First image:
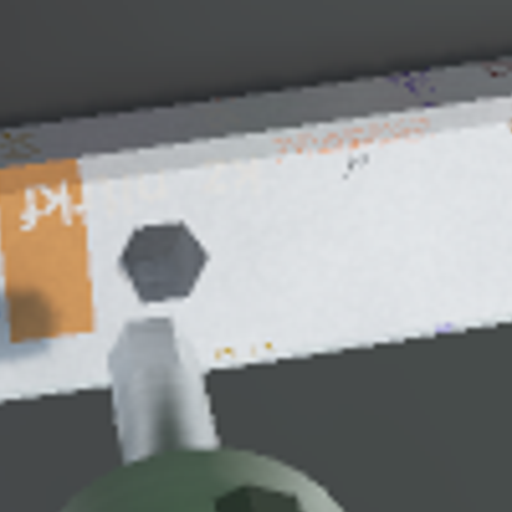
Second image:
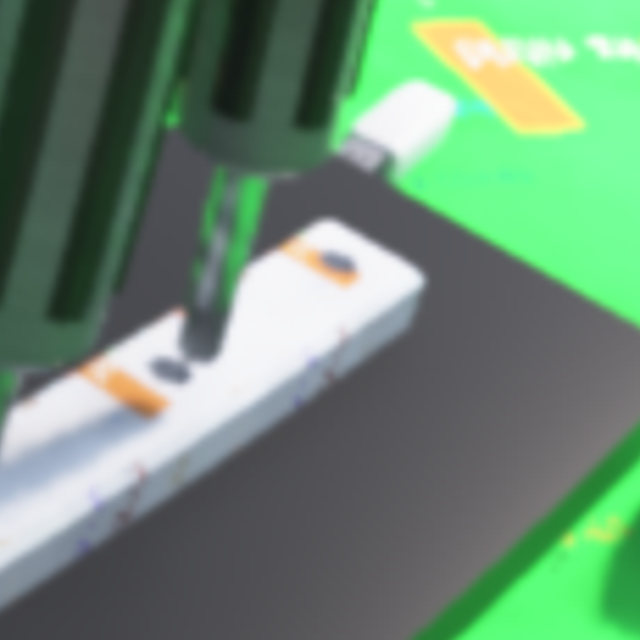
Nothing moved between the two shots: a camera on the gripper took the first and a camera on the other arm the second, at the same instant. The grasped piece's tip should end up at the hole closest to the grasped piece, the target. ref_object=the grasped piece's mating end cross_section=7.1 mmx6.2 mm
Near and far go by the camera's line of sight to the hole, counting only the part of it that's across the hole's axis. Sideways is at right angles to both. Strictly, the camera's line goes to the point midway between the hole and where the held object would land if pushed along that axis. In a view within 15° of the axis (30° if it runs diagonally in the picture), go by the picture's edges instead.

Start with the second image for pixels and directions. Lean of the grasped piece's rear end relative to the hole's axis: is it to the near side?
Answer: yes

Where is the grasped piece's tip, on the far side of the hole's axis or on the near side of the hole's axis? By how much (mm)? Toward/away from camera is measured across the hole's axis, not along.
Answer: near side, 4.1 mm

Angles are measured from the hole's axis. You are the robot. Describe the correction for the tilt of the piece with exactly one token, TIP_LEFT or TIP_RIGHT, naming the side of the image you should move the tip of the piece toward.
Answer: TIP_LEFT

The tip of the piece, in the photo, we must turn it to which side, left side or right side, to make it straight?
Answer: left
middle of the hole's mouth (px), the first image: (161, 262)
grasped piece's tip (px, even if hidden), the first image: (151, 350)
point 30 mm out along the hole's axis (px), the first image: (237, 427)
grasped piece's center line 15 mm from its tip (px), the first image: (166, 437)
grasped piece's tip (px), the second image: (197, 353)
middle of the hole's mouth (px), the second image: (170, 370)
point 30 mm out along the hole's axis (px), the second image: (225, 192)
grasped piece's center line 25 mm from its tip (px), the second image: (234, 206)
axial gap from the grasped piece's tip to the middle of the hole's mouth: 6.7 mm
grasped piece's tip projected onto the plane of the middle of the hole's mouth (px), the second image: (184, 391)
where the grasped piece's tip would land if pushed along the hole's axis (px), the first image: (136, 316)

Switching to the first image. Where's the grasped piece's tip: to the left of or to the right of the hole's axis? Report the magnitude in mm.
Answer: left, 3.6 mm

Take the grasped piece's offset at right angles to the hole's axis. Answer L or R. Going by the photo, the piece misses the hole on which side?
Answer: L
